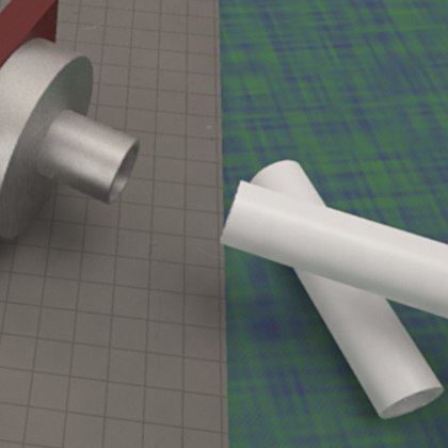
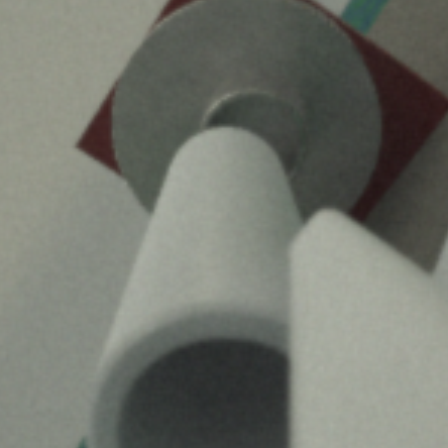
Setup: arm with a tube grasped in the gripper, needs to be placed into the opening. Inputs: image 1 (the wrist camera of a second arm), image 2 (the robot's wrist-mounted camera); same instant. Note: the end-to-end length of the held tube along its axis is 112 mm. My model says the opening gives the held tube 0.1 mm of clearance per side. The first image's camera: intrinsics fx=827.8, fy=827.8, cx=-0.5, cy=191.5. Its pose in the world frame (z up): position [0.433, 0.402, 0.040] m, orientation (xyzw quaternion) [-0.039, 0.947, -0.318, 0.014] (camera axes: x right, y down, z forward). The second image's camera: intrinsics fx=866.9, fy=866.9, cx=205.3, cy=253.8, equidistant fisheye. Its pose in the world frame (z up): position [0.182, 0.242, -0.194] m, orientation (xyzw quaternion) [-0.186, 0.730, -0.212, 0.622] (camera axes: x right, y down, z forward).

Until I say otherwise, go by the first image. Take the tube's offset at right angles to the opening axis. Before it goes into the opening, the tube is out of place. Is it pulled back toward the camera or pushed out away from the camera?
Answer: Pulled back
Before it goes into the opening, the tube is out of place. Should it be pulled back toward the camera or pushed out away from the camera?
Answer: Pushed out
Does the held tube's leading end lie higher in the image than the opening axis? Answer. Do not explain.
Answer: Yes
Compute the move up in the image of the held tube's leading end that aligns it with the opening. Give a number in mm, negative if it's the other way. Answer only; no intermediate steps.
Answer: -2.7
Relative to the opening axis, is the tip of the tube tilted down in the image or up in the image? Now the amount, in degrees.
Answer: 6° down
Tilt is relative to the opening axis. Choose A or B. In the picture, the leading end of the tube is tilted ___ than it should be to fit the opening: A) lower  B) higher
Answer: A
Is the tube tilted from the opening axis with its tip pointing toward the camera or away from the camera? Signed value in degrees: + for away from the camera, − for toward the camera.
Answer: -5
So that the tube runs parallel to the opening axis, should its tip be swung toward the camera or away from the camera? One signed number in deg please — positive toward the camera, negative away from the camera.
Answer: -5
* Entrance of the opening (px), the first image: (124, 172)
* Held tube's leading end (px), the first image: (230, 211)
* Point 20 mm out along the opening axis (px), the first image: (170, 193)
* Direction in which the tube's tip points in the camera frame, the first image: [-0.92, -0.31, 0.24]
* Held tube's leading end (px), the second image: (226, 185)
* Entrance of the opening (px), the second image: (252, 144)
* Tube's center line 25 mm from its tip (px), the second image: (226, 212)
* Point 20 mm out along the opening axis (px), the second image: (248, 165)
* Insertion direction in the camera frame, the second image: [0.09, -0.38, 0.92]
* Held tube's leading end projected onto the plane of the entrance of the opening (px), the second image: (238, 135)
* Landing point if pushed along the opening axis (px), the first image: (125, 165)
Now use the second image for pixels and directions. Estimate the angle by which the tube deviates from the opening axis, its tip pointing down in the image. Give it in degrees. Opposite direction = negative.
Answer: +6
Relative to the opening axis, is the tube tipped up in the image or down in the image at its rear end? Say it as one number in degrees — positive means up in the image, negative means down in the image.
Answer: +6
